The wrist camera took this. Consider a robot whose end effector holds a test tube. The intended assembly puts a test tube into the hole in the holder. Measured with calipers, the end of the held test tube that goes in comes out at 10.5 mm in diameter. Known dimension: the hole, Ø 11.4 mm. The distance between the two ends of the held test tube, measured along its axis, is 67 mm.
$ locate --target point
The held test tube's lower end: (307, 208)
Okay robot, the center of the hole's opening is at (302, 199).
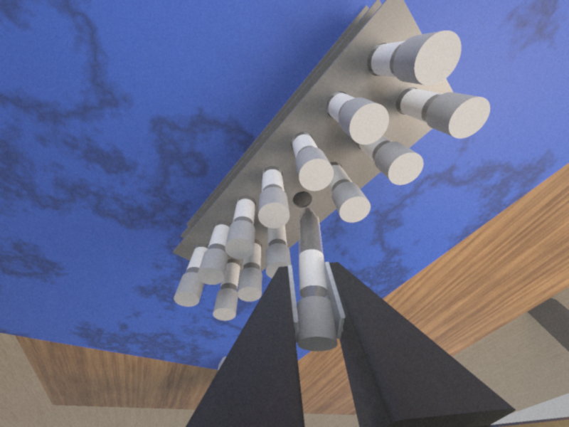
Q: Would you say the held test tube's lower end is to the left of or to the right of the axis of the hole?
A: right
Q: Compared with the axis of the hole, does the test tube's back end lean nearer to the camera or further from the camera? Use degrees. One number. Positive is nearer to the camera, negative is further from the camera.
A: -5
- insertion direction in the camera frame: [-0.06, -0.57, 0.82]
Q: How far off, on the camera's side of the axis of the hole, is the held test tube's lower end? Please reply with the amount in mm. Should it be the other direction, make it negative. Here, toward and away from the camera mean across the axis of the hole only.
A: 0.1
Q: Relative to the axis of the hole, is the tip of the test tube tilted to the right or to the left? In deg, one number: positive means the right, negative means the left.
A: 7
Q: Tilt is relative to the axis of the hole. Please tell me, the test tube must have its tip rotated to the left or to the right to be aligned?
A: To the left.
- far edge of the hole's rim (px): (304, 207)
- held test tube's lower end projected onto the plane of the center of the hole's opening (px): (305, 198)
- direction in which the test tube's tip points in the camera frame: [0.04, -0.66, 0.75]
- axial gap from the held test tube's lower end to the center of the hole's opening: 10.3 mm
